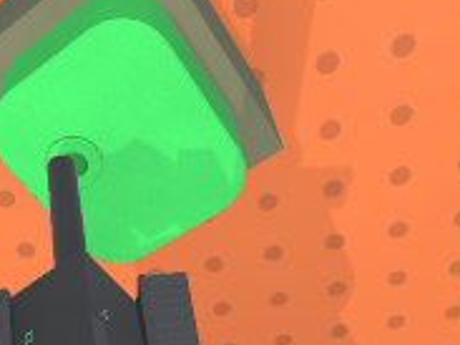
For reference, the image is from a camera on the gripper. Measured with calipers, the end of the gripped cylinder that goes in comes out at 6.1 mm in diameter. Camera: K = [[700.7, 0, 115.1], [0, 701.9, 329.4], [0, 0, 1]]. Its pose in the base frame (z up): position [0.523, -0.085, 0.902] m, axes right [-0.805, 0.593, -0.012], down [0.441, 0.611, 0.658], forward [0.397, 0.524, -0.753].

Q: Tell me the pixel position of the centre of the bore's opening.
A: [73, 165]

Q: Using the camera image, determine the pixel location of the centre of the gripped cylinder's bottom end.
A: [61, 166]

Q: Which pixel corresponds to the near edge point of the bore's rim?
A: [75, 152]

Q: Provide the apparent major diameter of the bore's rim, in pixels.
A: 29 px

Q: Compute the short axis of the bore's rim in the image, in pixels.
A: 26 px

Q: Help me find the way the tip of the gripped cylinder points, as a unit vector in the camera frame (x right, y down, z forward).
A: [-0.11, -0.68, 0.73]

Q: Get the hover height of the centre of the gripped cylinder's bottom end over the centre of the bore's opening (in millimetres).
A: 10.6 mm

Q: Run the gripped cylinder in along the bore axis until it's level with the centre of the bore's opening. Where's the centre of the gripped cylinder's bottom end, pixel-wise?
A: [64, 143]

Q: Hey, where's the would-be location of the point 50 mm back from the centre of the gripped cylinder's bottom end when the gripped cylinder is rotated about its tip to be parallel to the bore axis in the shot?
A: [38, 322]

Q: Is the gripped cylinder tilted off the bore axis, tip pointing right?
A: No

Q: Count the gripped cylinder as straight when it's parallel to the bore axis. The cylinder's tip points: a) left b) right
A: a

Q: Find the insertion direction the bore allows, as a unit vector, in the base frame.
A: [0.00, 0.00, -1.00]

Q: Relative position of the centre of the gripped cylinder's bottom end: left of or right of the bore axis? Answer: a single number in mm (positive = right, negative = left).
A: -2.6

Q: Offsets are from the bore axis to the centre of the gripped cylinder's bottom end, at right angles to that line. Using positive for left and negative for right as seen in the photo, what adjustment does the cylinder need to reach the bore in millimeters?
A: -2.6 mm

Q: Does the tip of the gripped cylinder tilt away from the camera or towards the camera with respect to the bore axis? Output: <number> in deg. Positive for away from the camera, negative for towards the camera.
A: -0.7

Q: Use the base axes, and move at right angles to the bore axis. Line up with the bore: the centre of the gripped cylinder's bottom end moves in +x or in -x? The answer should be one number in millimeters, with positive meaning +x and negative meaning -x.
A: 1.7

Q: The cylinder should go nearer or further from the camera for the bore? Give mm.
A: Further, 4.9 mm.

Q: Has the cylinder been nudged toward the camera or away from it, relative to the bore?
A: Toward it
